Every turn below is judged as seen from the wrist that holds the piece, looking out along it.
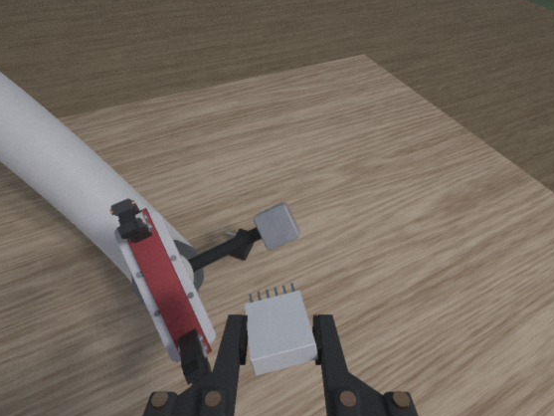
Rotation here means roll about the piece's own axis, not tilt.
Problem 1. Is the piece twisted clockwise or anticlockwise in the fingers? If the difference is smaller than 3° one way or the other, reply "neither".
Anticlockwise
